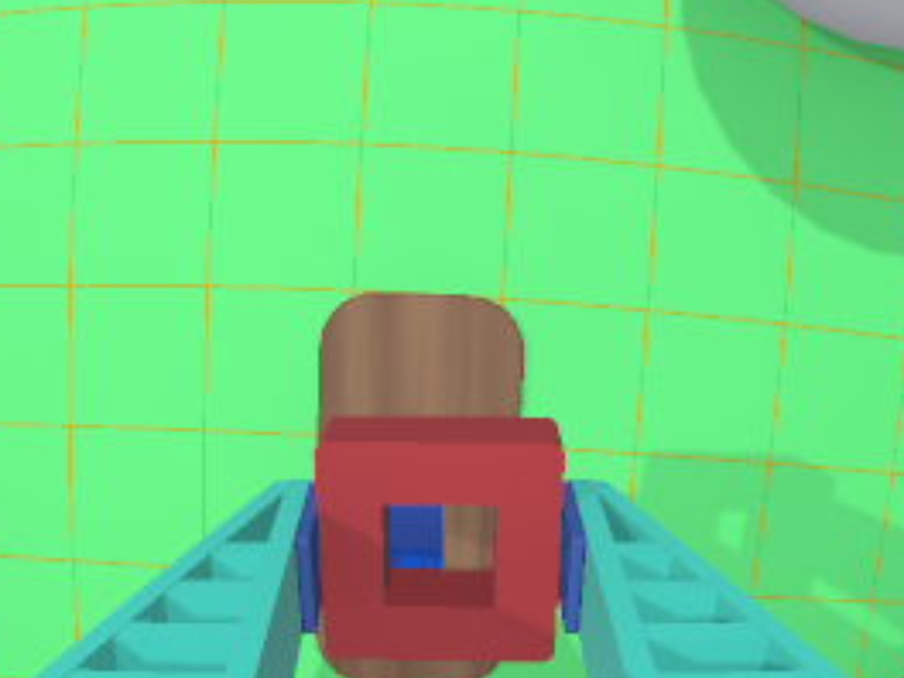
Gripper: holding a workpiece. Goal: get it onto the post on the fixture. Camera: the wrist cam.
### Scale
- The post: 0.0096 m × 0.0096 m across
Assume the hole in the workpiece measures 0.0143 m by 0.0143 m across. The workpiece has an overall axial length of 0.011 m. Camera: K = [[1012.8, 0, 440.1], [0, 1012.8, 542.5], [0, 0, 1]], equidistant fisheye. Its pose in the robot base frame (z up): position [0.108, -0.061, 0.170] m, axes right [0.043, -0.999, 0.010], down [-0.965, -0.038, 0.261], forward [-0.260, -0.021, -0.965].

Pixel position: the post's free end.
(410, 580)
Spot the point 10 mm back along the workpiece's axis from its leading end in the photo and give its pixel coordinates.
(439, 553)
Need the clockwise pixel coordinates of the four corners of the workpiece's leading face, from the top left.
(325, 415), (558, 416), (549, 622), (336, 619)
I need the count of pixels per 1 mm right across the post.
6.7
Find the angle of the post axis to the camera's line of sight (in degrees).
17
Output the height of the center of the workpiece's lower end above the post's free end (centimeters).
0.99
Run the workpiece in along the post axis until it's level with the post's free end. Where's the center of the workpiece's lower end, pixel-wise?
(441, 506)
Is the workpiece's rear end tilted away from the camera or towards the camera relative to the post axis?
away
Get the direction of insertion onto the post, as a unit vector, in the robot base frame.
[0.00, 0.00, -1.00]
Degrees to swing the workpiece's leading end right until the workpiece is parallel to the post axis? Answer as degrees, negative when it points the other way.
-2
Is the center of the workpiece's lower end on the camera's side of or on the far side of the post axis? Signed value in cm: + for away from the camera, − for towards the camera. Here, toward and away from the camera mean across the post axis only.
-1.14
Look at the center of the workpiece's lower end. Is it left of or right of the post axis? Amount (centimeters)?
0.44 cm right
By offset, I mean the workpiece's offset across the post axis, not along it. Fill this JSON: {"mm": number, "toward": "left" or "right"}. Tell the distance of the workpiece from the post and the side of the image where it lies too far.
{"mm": 4.4, "toward": "right"}
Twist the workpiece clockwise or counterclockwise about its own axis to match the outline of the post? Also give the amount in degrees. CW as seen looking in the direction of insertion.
3 degrees clockwise
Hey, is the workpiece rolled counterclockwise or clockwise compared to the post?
counterclockwise
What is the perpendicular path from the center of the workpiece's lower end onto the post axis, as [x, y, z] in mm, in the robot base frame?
[-11.5, 4.2, 0.0]
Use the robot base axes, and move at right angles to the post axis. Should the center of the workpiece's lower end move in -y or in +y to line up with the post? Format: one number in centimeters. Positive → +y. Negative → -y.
0.42
